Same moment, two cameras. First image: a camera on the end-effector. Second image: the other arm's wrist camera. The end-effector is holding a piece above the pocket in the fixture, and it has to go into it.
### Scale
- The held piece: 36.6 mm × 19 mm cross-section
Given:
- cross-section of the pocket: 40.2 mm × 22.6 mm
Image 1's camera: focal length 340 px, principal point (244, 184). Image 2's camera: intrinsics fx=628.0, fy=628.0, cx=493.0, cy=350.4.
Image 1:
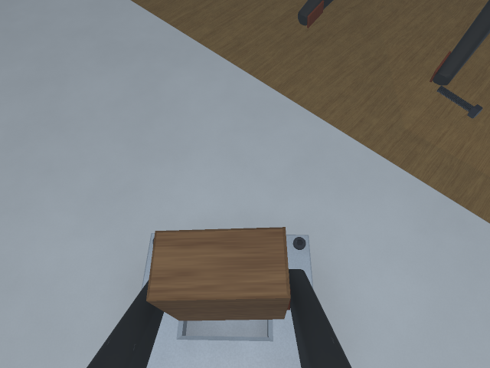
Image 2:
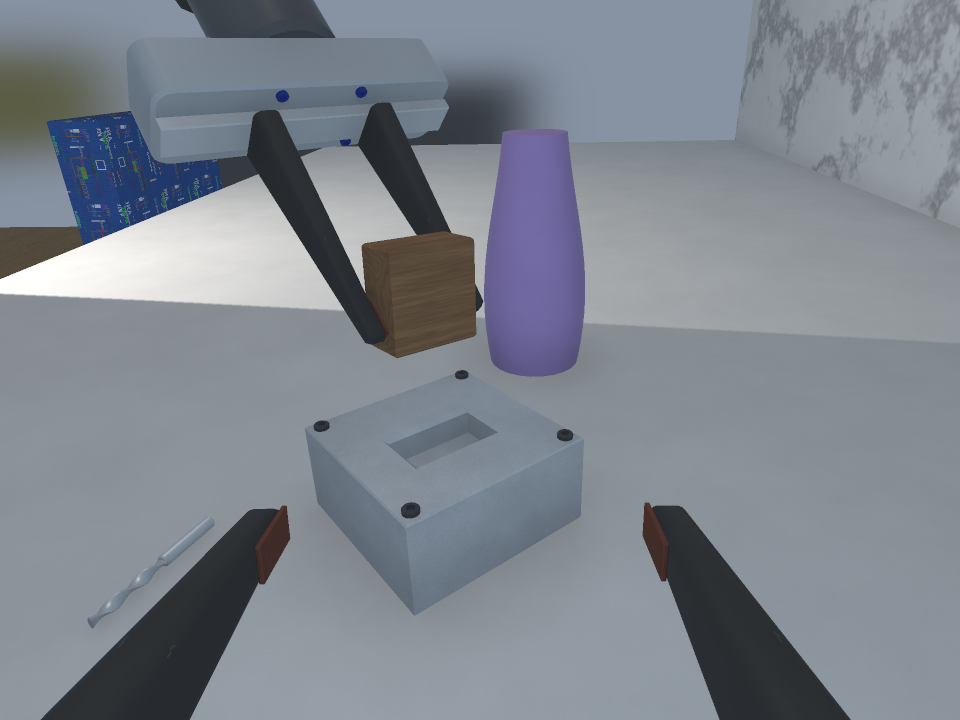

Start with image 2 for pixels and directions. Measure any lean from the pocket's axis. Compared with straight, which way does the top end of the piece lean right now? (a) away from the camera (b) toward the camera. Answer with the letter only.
a

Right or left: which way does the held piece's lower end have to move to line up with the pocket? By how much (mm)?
right, 5.4 mm

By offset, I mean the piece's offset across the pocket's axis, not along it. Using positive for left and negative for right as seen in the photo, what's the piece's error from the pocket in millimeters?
+5.4 mm
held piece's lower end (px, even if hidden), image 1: (232, 292)
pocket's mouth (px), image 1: (226, 310)
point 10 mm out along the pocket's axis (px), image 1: (224, 305)
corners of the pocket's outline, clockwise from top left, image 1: (186, 285), (267, 286), (268, 336), (181, 334)
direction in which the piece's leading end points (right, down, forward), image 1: [0.06, 0.49, 0.87]
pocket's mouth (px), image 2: (444, 434)
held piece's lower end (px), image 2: (424, 341)
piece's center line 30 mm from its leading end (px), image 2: (419, 265)
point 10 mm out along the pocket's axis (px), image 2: (442, 413)
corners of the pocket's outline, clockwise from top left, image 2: (388, 440), (467, 408), (498, 428), (417, 464)
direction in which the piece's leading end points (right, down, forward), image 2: [0.01, 0.93, 0.36]
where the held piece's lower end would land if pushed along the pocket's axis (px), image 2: (431, 435)
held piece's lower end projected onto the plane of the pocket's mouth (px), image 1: (235, 316)

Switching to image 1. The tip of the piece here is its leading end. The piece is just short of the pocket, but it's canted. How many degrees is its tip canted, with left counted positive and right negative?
-2.9°

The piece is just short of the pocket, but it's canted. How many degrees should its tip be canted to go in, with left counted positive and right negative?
+2.9°
